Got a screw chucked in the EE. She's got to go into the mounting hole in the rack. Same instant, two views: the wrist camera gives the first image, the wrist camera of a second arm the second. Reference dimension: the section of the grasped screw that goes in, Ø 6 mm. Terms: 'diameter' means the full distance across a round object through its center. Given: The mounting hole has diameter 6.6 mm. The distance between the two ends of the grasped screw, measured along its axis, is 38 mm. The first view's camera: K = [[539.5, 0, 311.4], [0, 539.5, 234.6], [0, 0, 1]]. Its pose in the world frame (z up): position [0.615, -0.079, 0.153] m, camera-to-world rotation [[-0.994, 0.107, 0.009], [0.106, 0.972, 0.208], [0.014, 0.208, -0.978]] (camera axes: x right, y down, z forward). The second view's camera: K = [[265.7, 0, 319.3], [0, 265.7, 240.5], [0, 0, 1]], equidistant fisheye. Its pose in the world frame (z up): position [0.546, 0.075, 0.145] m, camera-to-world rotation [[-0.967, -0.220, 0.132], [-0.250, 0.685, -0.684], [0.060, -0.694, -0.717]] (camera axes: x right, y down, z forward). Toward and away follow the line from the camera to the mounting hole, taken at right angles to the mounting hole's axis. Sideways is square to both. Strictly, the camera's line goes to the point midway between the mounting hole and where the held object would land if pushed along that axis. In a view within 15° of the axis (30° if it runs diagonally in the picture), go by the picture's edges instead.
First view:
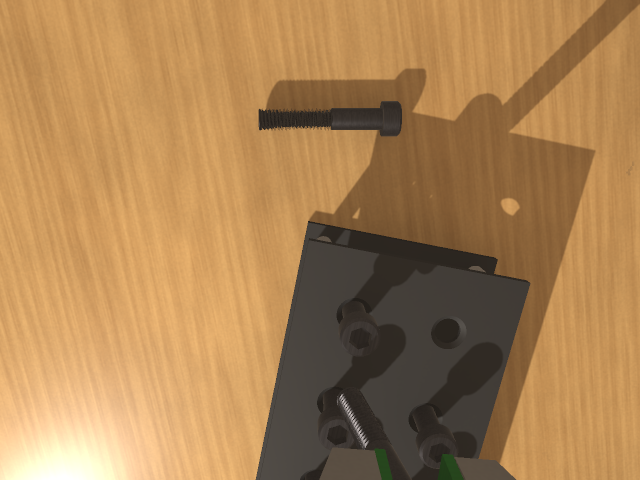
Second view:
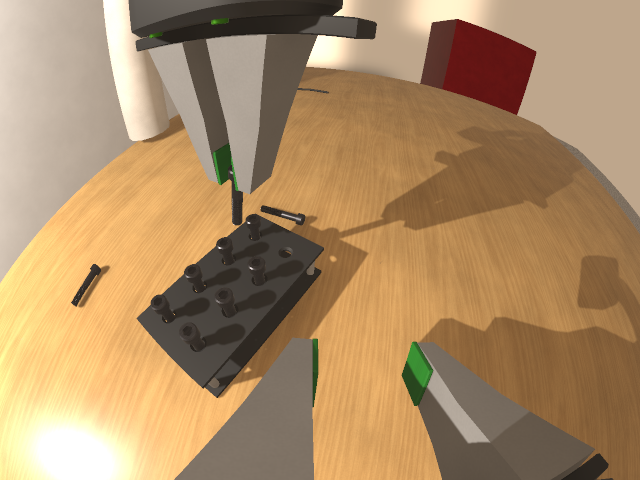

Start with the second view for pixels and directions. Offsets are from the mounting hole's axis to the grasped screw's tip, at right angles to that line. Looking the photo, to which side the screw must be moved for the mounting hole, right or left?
Right

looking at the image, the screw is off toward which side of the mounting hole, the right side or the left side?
the left side

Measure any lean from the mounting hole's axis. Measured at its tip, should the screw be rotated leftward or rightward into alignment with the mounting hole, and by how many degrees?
Rightward, 8°

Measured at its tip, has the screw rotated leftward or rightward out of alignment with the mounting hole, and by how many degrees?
Leftward, 8°

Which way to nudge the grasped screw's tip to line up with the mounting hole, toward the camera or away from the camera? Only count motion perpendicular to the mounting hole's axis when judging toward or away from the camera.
Toward

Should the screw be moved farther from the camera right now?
No

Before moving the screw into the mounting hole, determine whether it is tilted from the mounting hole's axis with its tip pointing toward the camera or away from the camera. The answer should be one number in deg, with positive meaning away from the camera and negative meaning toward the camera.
+8

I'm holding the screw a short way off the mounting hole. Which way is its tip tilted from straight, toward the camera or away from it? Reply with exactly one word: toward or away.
away
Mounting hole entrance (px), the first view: [448, 332]
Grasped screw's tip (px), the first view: [349, 398]
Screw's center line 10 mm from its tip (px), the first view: [363, 424]
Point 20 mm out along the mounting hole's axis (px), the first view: [473, 368]
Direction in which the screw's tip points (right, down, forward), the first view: [-0.21, -0.23, 0.95]
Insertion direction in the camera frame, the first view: [-0.01, -0.21, 0.98]
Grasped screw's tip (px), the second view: [237, 221]
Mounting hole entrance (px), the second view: [285, 252]
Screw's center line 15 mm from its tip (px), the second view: [237, 202]
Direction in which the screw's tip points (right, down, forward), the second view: [-0.23, 0.61, 0.76]
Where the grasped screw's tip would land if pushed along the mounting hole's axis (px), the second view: [242, 246]
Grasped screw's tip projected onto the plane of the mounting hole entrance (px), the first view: [342, 358]
